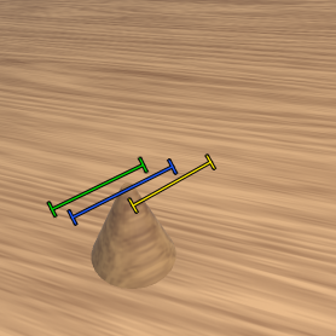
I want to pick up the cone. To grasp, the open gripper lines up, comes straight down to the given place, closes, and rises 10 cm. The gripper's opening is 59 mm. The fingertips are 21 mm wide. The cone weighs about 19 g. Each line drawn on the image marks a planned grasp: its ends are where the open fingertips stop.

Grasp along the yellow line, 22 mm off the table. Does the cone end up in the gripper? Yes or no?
No
